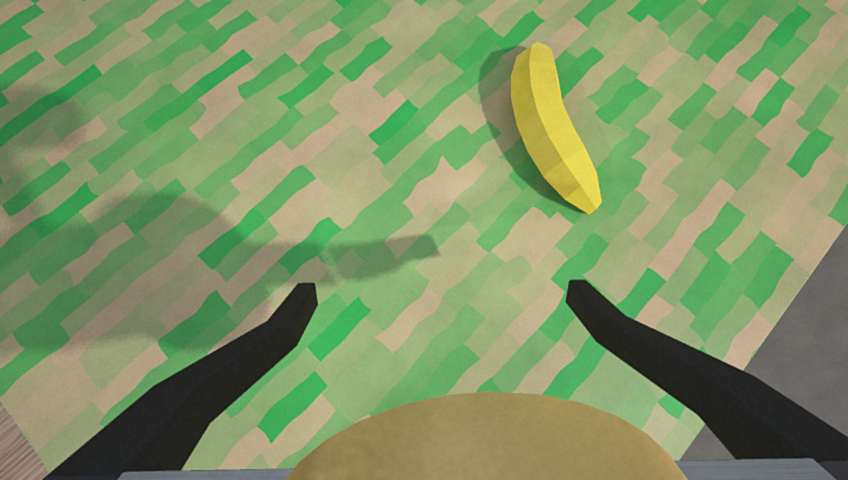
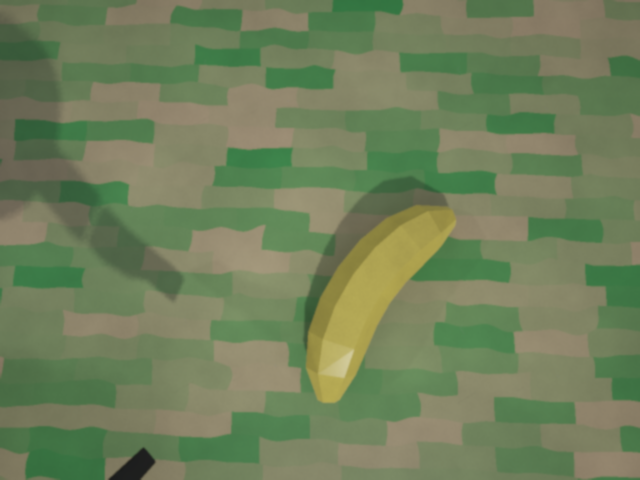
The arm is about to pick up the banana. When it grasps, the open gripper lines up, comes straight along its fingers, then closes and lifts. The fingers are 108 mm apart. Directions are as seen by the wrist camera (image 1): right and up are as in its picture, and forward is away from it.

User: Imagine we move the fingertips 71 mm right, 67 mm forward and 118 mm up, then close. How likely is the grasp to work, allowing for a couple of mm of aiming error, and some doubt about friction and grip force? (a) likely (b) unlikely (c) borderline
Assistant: c
